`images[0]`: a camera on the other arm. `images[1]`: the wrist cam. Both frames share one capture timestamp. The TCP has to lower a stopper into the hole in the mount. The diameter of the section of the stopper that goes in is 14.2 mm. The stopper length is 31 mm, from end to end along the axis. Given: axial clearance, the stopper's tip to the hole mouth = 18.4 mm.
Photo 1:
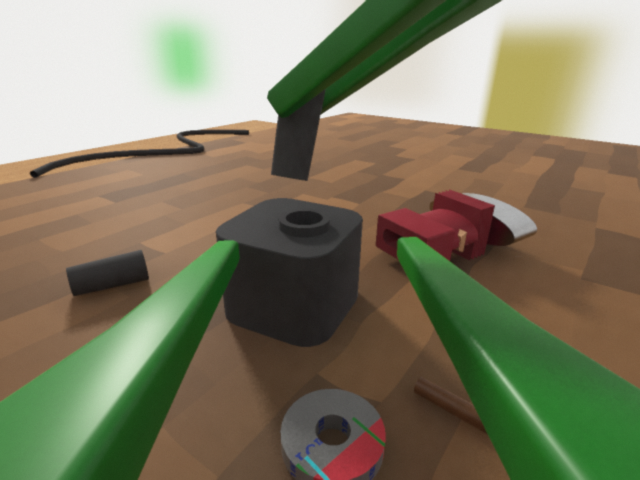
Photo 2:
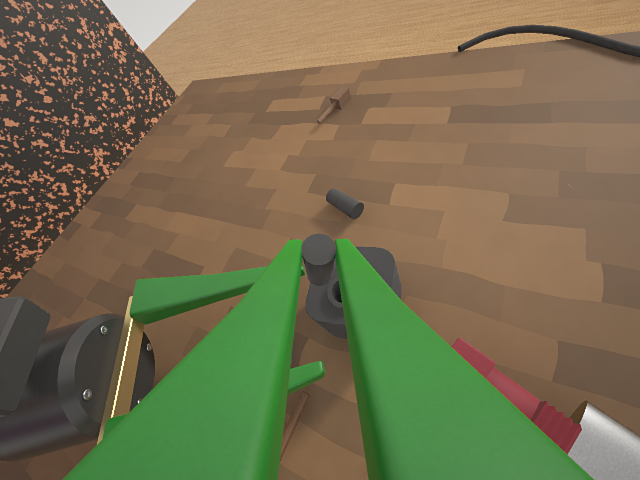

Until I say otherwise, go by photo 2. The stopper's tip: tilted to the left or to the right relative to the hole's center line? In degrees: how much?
18.3 degrees left
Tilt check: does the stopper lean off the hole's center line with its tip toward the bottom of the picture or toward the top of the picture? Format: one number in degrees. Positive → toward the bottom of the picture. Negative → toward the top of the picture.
-5.4
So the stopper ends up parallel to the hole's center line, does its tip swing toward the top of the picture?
No
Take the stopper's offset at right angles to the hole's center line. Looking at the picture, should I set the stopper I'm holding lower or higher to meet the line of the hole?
lower
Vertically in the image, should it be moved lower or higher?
Lower
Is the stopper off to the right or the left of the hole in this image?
The left
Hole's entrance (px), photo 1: (304, 217)
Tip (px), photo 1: (289, 177)
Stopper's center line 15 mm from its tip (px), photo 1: (296, 134)
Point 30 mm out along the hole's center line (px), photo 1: (303, 140)
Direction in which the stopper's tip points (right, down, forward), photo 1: [-0.17, 0.97, 0.16]
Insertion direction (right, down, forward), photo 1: [-0.01, 0.90, 0.44]
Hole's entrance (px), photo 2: (344, 290)
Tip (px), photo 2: (319, 273)
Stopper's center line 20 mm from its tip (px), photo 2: (318, 259)
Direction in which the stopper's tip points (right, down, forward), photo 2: [0.01, 0.45, 0.89]
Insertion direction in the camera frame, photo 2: [0.32, 0.50, 0.80]
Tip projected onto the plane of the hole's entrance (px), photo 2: (329, 286)
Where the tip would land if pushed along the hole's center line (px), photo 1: (290, 225)
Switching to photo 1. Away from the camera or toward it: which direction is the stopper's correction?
Away from the camera.
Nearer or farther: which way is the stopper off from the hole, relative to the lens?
Nearer
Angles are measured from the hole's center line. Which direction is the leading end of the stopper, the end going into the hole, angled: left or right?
left
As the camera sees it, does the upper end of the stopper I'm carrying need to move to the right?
No
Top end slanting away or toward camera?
away
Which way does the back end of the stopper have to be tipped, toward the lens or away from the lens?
Toward the lens
